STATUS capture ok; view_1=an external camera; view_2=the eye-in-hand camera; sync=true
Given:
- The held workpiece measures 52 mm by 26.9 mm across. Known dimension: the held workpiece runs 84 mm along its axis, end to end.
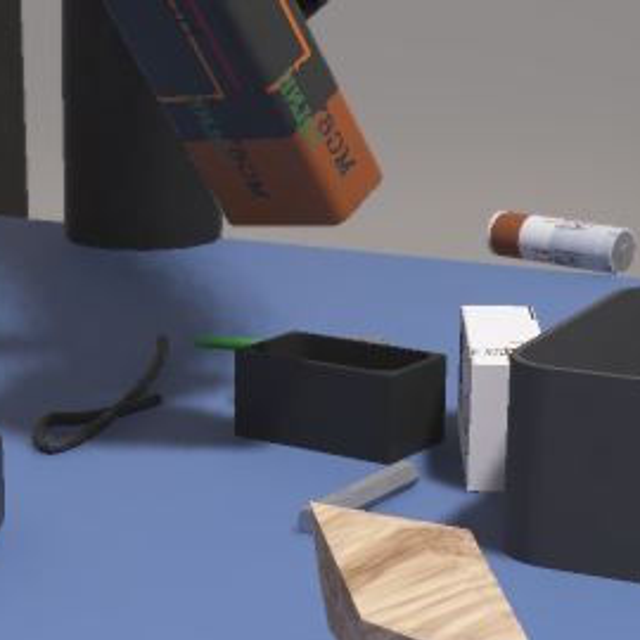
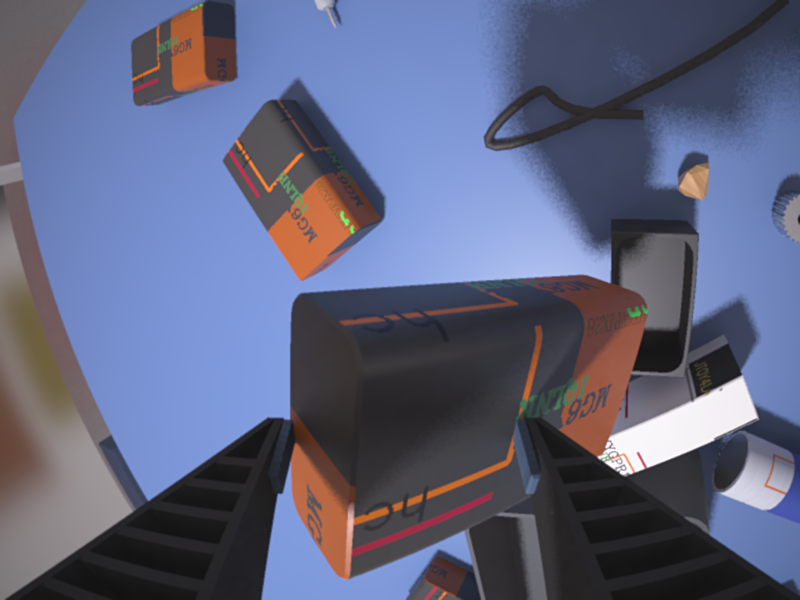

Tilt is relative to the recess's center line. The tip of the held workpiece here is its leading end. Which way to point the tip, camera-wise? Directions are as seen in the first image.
Toward the camera.
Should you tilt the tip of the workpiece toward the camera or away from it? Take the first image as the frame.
toward
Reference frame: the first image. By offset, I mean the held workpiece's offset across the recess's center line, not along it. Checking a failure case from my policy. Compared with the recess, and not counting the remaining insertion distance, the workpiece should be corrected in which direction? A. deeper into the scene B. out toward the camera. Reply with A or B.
A
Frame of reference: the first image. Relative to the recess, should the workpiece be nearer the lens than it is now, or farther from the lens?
Farther
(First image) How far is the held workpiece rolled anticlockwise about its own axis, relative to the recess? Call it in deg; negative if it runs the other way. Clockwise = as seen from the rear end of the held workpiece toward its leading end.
-9
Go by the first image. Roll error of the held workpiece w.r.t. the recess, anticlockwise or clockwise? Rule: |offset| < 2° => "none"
clockwise
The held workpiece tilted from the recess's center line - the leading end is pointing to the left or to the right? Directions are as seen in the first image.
right
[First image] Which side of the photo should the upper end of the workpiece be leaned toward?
The right.
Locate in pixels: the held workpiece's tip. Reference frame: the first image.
[305, 200]
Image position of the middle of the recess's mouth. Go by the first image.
[340, 351]
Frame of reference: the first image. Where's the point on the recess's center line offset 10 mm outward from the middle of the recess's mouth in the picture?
[341, 321]
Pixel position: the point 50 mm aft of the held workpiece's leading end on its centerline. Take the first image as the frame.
[231, 63]
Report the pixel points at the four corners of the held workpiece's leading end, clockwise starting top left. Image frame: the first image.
[271, 176], [387, 174], [340, 226], [225, 226]
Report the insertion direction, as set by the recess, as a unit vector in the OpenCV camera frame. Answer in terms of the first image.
[-0.01, 0.94, 0.34]
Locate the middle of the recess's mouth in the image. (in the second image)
[652, 308]
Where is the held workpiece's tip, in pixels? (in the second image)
[590, 368]
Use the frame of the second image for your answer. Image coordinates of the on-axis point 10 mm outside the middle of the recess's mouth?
[653, 318]
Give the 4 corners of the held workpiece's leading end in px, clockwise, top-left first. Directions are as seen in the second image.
[574, 272], [650, 299], [599, 460], [538, 422]
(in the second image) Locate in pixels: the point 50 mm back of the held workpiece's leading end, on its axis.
[463, 410]
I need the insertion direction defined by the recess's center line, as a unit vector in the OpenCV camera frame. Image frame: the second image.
[0.43, -0.34, 0.84]
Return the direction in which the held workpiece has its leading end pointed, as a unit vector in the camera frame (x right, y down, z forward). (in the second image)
[0.83, -0.07, 0.56]
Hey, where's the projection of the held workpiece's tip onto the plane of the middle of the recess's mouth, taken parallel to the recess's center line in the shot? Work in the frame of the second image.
[598, 306]
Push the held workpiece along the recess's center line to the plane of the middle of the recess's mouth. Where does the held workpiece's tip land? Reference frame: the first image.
[303, 364]
